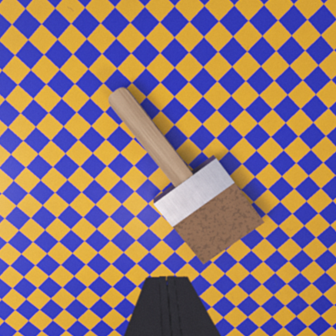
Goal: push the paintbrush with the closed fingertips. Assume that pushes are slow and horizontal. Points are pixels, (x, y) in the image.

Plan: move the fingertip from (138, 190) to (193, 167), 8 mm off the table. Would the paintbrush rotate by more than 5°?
Yes.
